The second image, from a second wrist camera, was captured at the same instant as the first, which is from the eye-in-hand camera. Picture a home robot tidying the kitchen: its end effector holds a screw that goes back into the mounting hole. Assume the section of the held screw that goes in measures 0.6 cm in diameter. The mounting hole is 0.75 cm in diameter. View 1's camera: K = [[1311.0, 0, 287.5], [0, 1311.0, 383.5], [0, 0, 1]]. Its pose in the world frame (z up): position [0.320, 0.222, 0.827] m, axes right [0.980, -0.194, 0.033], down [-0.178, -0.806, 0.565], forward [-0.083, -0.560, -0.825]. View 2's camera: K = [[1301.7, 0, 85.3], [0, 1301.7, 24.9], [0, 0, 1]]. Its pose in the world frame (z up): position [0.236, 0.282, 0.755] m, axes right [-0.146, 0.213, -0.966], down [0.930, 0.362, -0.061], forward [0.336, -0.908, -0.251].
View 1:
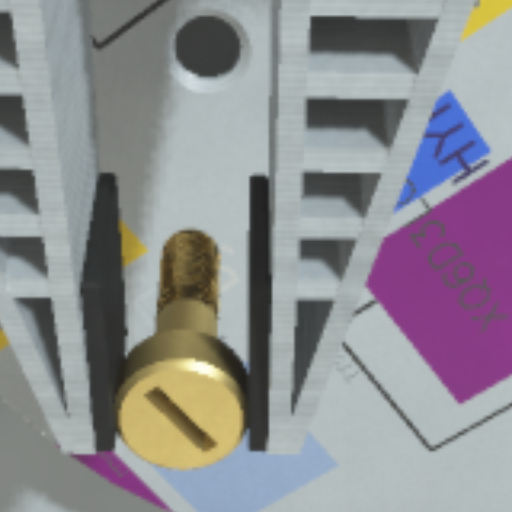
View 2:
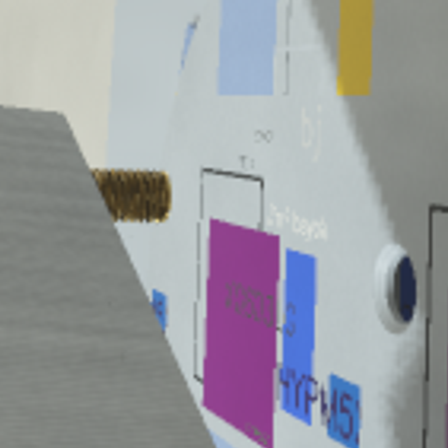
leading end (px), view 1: x=191, y=253
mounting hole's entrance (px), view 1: x=207, y=51
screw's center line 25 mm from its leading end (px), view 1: x=182, y=394
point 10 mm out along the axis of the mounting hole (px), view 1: x=205, y=85
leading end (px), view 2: x=164, y=196
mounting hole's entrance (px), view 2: x=394, y=288
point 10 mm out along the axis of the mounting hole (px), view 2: x=309, y=287
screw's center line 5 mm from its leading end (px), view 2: x=121, y=195
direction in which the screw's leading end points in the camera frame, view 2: [0.97, 0.06, 0.25]
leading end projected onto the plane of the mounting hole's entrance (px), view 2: x=358, y=202
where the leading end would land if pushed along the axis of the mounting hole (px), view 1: x=196, y=155
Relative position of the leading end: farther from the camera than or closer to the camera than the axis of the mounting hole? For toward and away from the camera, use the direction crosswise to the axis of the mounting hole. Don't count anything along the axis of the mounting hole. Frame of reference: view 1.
farther
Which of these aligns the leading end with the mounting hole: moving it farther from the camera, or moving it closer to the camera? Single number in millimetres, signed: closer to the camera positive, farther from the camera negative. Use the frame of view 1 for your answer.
13
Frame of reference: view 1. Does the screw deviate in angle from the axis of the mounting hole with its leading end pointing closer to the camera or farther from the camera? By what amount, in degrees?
0°
